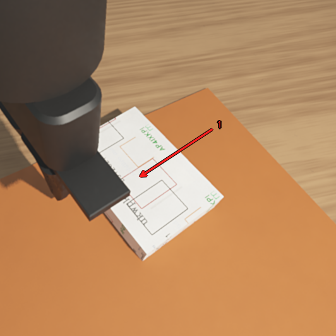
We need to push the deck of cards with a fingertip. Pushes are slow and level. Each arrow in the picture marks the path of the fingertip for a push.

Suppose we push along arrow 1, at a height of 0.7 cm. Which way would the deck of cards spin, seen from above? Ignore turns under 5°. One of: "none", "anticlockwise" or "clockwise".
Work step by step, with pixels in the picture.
The push goes from (211, 129) to (140, 176).
In the picture, it goes mostly left.
The center of mass is at (138, 177).
The push's line passes through the center of mass.
Pushing left, through the center of mass, slides it with almost no turn.
Answer: none
